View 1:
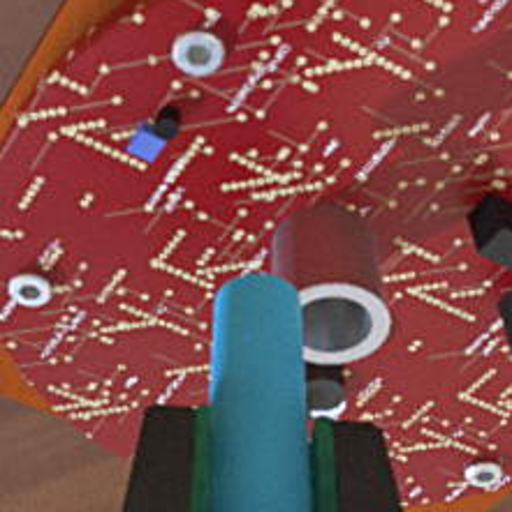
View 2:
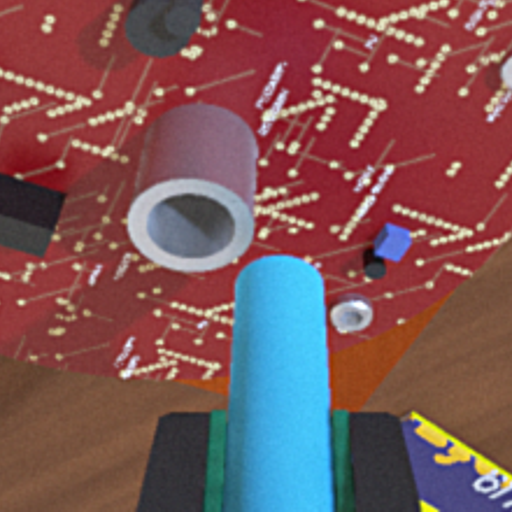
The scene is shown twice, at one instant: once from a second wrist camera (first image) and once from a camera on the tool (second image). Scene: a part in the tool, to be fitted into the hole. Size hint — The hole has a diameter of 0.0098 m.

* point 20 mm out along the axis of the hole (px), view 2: [169, 400]
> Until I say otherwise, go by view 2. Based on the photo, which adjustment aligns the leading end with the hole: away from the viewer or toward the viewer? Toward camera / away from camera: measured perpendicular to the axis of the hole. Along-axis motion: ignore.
toward
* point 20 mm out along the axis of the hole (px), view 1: [348, 502]
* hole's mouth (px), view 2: [190, 226]
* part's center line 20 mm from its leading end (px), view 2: [279, 464]
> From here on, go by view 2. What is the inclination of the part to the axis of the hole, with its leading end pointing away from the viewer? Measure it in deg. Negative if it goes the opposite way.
0.0
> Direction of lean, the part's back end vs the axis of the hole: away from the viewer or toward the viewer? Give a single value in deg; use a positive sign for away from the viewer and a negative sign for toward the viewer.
0.0
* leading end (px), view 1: [257, 296]
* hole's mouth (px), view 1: [331, 325]
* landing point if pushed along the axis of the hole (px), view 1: [257, 282]
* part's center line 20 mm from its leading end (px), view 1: [257, 478]
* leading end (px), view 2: [279, 279]
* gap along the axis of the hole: 2.0 mm
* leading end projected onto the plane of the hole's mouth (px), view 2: [279, 265]
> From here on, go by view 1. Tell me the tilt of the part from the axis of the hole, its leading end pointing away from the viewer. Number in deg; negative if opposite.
0.0
